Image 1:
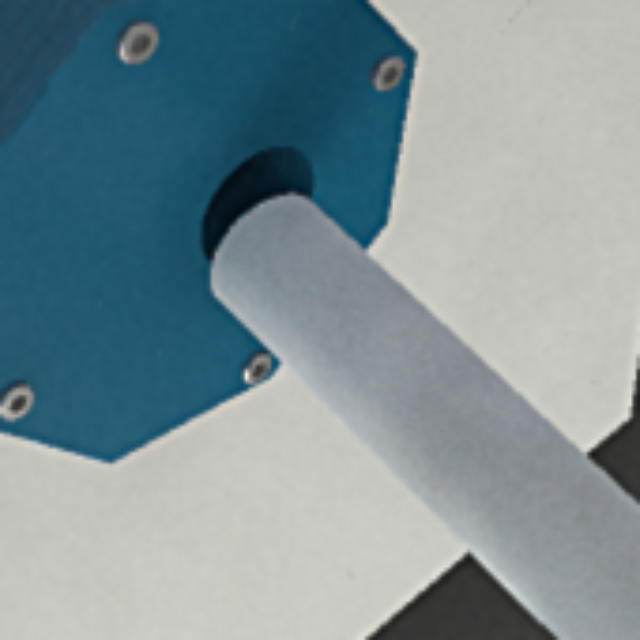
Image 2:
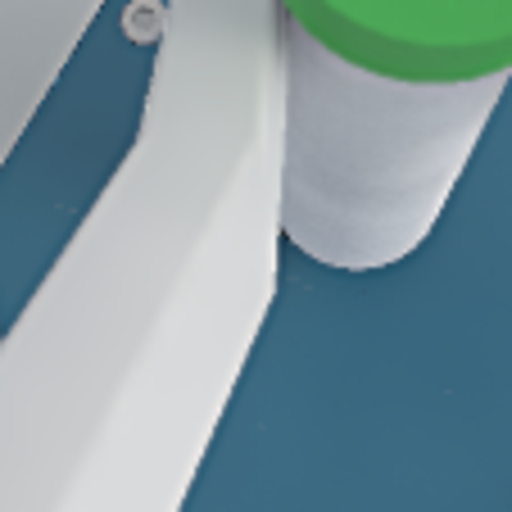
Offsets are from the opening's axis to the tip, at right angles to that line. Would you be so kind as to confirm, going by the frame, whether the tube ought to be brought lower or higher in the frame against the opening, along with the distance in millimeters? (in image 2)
Higher, 4 mm

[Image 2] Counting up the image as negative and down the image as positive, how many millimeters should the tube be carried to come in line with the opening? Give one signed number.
-4 mm

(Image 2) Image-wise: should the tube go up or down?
Up

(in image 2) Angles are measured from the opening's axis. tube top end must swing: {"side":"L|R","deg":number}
{"side":"L","deg":4}

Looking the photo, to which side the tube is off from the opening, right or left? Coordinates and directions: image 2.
Right

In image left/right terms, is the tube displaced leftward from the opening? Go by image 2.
No

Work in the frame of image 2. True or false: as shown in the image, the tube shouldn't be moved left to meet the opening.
False
